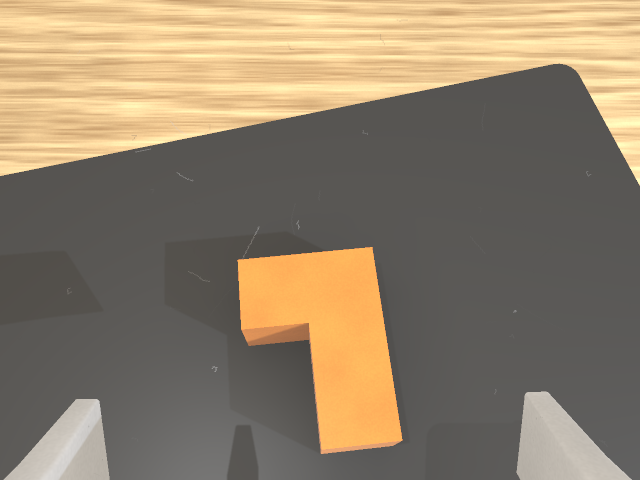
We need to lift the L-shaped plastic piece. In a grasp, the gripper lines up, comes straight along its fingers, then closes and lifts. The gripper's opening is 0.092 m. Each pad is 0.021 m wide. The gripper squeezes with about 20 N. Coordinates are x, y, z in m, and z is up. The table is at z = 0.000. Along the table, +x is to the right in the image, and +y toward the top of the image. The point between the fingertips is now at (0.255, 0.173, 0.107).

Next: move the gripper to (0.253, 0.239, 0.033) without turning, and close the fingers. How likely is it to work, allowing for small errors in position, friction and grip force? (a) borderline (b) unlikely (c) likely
a
